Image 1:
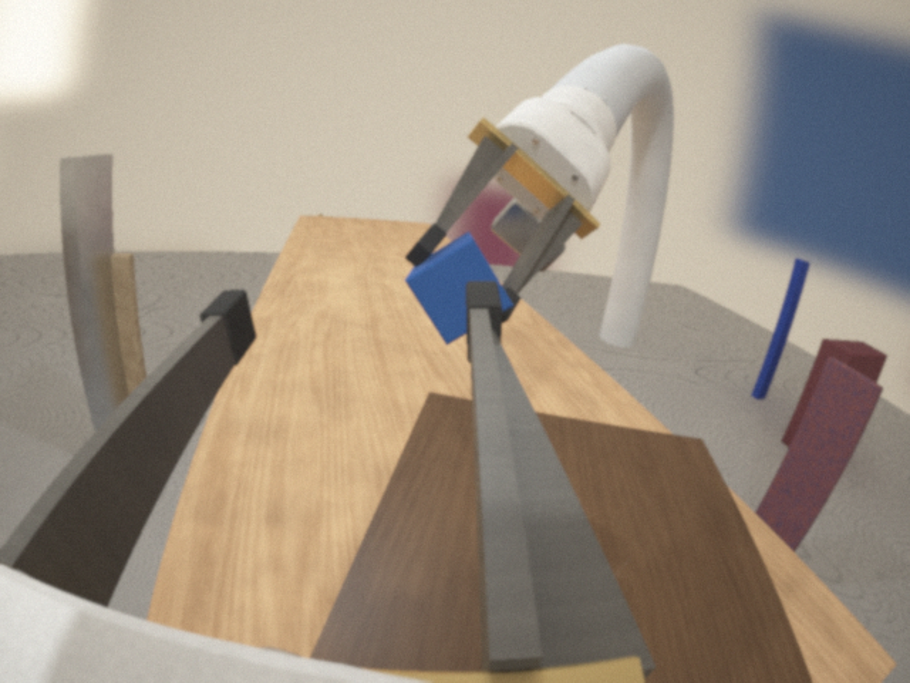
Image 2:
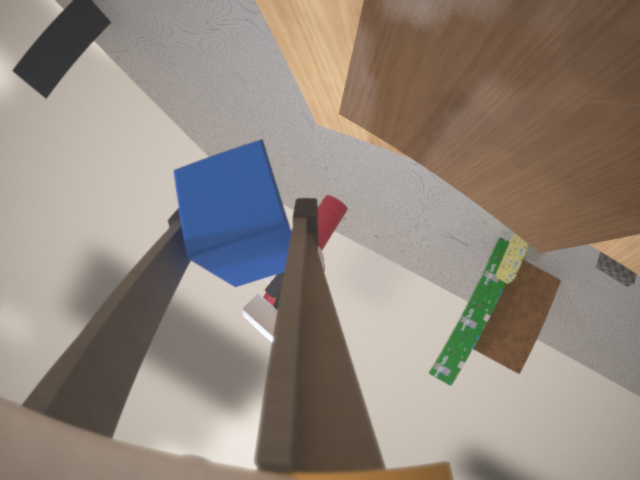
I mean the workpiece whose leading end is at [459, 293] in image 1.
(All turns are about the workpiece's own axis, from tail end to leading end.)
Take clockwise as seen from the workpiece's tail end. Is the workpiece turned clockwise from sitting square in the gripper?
no

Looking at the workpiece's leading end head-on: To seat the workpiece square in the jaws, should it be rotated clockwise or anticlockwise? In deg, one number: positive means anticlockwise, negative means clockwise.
17.7

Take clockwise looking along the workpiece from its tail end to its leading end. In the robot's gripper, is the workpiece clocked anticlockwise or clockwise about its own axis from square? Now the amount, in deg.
anticlockwise, 17.7°
